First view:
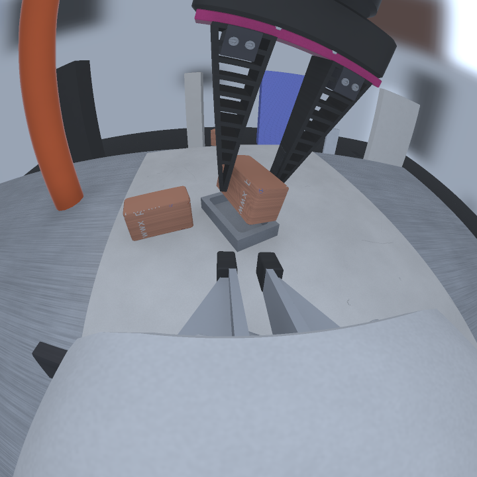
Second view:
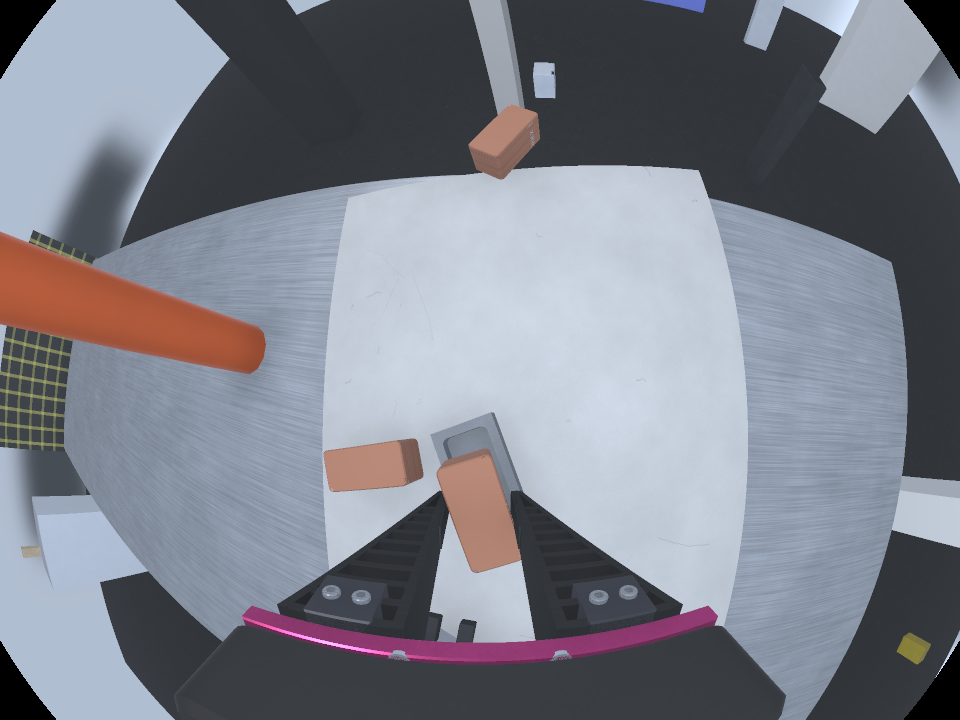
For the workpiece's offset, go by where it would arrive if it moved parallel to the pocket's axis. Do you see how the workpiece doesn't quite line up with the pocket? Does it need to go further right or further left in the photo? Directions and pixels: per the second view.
It needs to go further left.
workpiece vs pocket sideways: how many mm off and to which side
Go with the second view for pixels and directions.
3.7 mm, right
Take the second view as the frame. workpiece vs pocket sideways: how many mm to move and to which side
3.7 mm, left
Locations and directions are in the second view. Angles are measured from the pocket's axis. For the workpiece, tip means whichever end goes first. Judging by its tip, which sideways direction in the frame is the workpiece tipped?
Left
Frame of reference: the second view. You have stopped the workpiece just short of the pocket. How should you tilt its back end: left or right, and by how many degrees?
Left, 11.2°
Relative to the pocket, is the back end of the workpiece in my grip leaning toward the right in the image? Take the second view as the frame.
Yes
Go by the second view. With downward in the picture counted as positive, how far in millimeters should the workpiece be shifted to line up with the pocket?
-10.7 mm
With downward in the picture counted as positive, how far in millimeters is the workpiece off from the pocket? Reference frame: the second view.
+10.7 mm
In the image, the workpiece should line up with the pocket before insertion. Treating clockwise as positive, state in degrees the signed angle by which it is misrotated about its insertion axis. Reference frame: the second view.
+2.3°
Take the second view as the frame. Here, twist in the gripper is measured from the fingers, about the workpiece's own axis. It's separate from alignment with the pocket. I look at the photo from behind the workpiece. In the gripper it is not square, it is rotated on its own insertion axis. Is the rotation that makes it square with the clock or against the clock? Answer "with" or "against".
with
